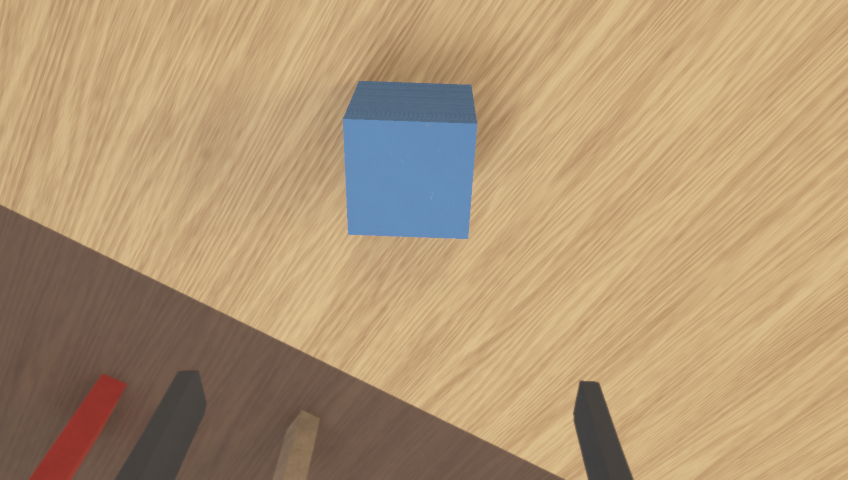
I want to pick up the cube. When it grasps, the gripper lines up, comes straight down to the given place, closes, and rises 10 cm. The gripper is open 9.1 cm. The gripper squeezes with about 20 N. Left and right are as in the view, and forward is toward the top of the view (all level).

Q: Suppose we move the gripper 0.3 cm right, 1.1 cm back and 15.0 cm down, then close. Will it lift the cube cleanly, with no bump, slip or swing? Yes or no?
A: Yes

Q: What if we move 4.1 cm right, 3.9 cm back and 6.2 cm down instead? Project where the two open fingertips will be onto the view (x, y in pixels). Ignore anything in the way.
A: (391, 343) and (640, 349)

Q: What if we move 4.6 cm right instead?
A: (390, 390) and (768, 400)

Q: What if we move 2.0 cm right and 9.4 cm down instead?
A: (341, 207) and (581, 212)

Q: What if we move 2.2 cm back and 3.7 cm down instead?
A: (256, 352) and (543, 360)

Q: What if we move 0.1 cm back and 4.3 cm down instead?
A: (252, 287) and (548, 294)

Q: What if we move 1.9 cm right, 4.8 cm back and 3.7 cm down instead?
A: (324, 411) and (593, 419)

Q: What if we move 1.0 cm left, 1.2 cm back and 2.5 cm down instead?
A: (205, 353) and (518, 361)

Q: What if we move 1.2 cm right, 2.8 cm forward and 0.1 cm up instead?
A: (228, 297) and (649, 307)
